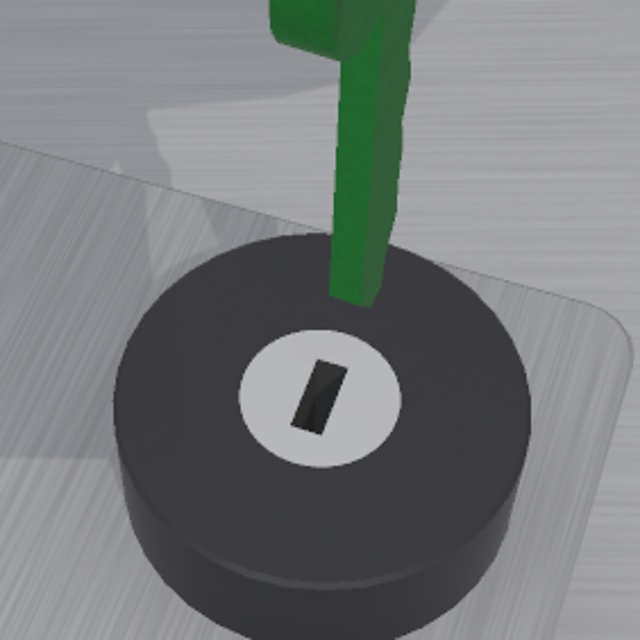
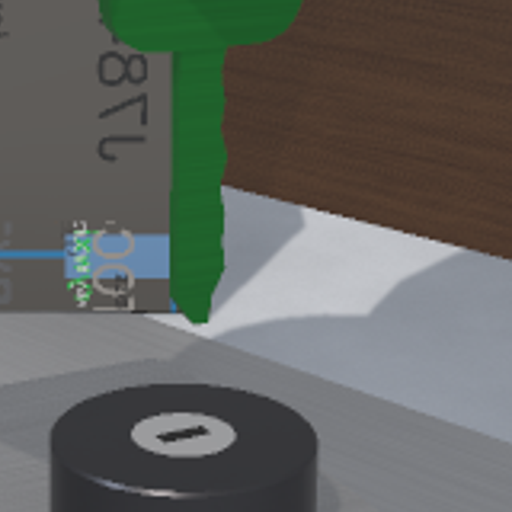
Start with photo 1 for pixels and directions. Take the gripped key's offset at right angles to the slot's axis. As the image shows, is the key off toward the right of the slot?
Yes

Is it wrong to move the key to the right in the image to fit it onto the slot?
Yes

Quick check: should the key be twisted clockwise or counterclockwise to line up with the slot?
counterclockwise
